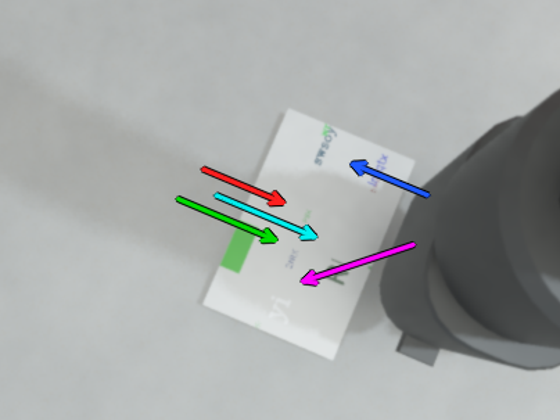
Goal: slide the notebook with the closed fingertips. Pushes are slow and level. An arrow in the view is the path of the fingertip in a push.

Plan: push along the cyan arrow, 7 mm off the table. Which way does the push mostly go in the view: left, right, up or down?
right

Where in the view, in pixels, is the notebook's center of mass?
(309, 233)

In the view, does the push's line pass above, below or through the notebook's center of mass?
Through it

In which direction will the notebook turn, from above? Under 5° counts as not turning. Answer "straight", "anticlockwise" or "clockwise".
straight
